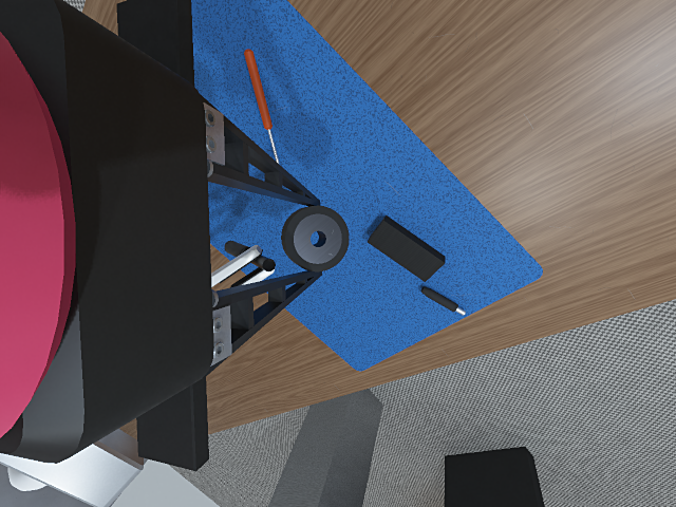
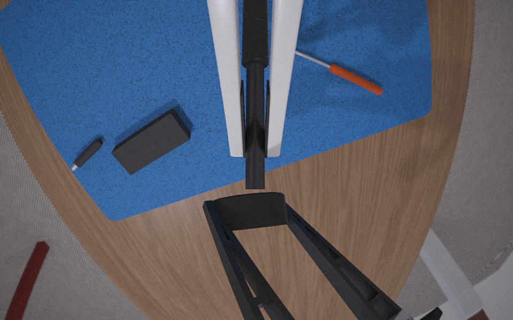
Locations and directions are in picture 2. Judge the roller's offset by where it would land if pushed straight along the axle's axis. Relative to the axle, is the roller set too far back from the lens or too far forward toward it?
Too far back from the lens, 32.3 mm.
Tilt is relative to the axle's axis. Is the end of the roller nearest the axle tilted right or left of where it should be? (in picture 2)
left
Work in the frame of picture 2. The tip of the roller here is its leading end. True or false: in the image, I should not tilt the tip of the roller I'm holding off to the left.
True
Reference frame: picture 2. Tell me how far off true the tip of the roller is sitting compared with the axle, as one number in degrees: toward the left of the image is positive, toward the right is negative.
6°
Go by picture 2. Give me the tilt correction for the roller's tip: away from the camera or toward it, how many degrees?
Toward the camera, 8°
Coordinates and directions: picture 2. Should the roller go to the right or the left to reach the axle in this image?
The right
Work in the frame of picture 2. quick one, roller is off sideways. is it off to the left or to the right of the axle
to the left
